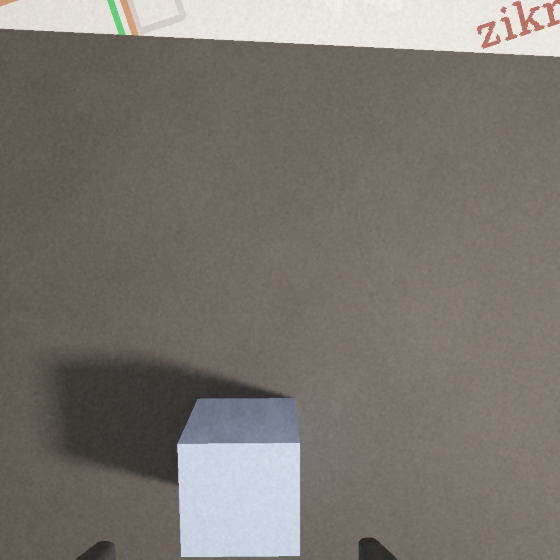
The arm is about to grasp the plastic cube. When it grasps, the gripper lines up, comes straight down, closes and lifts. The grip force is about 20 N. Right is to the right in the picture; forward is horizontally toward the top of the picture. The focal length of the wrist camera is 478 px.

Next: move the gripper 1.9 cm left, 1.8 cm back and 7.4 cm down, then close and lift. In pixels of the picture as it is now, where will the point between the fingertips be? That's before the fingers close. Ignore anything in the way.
(203, 468)

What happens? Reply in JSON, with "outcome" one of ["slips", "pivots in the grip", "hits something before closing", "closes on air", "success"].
{"outcome": "hits something before closing"}

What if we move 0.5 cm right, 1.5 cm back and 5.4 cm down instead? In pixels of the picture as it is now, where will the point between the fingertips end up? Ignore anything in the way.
(266, 488)

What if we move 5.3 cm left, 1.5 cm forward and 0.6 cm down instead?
(19, 482)

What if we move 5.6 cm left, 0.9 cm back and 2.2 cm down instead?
(41, 532)

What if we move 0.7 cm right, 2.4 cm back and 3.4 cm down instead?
(269, 554)

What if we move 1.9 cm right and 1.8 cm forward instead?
(319, 484)
